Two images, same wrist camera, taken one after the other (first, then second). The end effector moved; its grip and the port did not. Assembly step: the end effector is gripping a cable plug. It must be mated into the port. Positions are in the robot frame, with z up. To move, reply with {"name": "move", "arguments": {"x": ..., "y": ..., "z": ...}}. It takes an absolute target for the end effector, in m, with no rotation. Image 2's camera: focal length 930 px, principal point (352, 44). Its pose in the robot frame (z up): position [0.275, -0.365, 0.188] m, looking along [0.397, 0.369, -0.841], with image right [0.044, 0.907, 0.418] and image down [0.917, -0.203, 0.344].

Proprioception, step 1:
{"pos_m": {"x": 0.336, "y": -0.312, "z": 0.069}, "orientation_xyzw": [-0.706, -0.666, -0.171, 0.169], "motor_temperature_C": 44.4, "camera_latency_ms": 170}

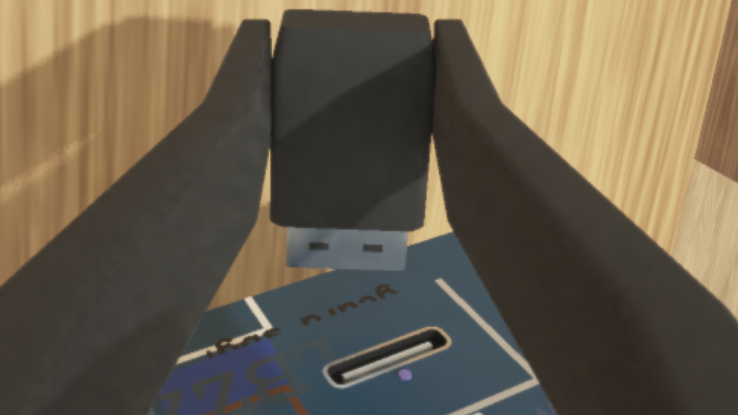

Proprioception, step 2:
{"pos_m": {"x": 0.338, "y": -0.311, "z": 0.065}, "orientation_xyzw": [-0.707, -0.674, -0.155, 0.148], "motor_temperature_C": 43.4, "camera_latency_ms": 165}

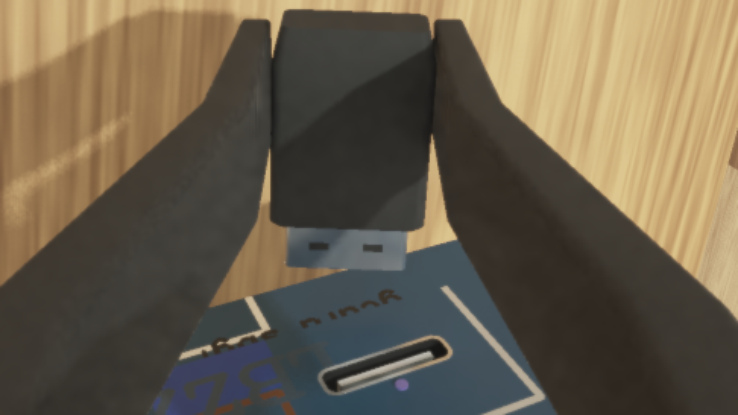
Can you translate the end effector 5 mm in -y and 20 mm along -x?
{"name": "move", "arguments": {"x": 0.318, "y": -0.316, "z": 0.065}}
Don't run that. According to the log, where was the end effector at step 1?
{"x": 0.336, "y": -0.312, "z": 0.069}
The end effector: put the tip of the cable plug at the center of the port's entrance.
{"name": "move", "arguments": {"x": 0.347, "y": -0.312, "z": 0.081}}
